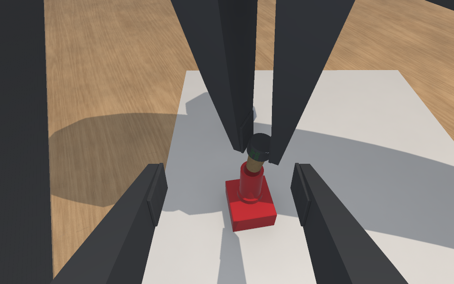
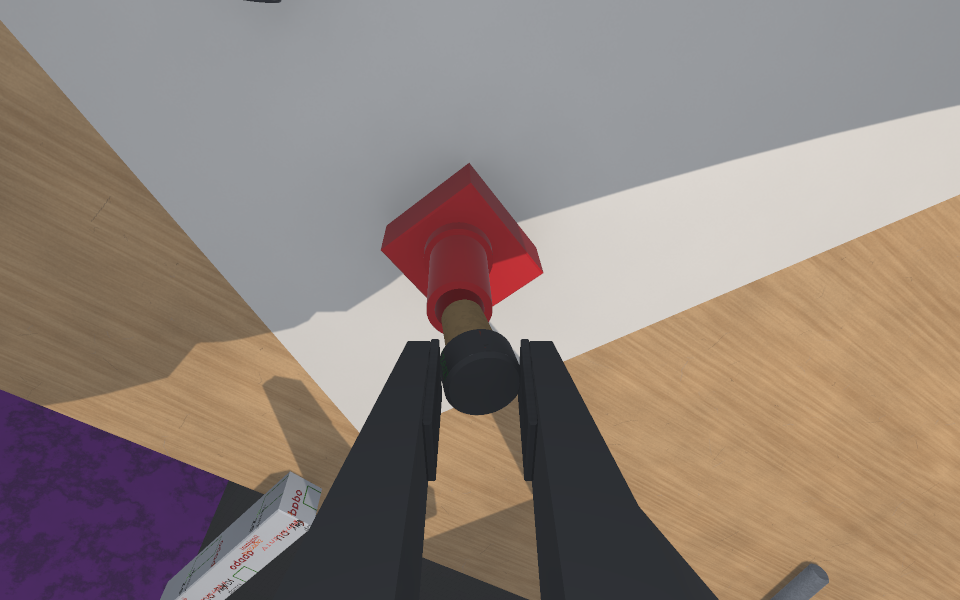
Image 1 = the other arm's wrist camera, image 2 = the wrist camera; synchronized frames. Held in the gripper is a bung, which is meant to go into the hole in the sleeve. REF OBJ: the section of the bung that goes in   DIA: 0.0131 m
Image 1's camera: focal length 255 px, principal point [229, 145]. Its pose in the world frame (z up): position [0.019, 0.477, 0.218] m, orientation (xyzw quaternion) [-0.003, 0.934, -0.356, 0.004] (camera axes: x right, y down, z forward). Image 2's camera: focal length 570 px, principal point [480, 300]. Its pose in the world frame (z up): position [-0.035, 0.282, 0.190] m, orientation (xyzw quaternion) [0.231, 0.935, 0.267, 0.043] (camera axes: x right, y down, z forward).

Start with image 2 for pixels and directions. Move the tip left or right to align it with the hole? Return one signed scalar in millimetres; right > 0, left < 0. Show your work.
Tip at [462, 317], hole at [459, 310]
Gap along the axis ≈ 4.4 mm
Pushed straight in, it lands at [462, 309]
Its miss has a component of 2.6 px right
Scale that way ≈ 3.61 px/mm
Offset = 2.6 / 3.61 = 0.7 mm
Final answer: -0.7
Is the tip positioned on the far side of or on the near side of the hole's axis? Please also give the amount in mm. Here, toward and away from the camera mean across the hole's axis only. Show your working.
Image 2: tip at [462, 317], hole at [459, 310]
Image 1: tip at [253, 166], hole at [252, 169]
Let g be the gap along the axis, d the offset away from image 2's camera, and s the offset to the right in image 2
s ≈ 0.7 mm
In image 2 it looks 2.1 mm out along the axis: 0.53 g + 0.85 d = 2.1
In image 1 it looks 2.6 mm out along the axis: 0.6 g - 0.76 d - 0.26 s = 2.6
Solving: g = 4.3 mm, d = -0.2 mm
Final answer: near side, 0.2 mm
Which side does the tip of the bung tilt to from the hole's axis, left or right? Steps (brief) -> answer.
Tip at [462, 317]
20 mm back along its center line: [476, 361]
If it were straight, that would be at [463, 363]
The difference has a component of 12.8 px right
At about 4.16 px/mm, that's 12.8 / 4.16 = 3.1 mm
Its back end leans asin(3.1 / 20) = 9° that way, so its tip points left
Final answer: left
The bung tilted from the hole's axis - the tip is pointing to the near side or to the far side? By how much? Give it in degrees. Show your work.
Tip at [462, 317]
20 mm back along its center line: [476, 361]
If it were straight, that would be at [463, 363]
The difference has a component of 0.5 px to the near side
At about 3.32 px/mm, that's 0.5 / 3.32 = 0.2 mm
Its back end leans asin(0.2 / 20) = 1° that way, so its tip points to the far side
Final answer: far side, 1°
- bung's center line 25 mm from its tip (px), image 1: [261, 146]
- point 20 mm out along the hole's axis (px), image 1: [253, 153]
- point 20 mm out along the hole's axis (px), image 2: [460, 353]
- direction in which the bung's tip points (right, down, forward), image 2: [-0.20, -0.50, 0.84]
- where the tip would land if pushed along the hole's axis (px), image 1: [253, 169]
